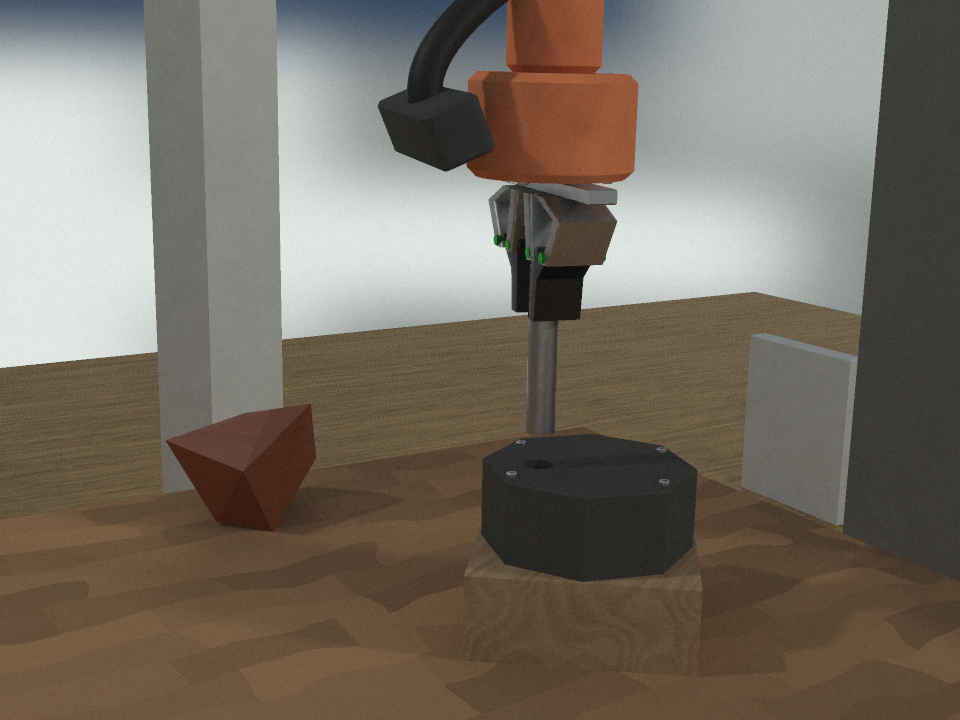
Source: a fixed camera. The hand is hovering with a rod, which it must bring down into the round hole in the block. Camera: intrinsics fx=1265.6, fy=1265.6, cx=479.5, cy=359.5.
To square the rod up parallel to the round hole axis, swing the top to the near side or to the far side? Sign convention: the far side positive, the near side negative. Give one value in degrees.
0
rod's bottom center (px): [540, 431]
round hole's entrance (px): [538, 464]
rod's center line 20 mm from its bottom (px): [541, 388]
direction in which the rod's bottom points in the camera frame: [-0.02, 0.97, 0.22]
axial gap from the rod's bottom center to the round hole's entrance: 15.3 mm
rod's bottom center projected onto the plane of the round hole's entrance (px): [539, 464]
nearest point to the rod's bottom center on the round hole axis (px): [539, 431]
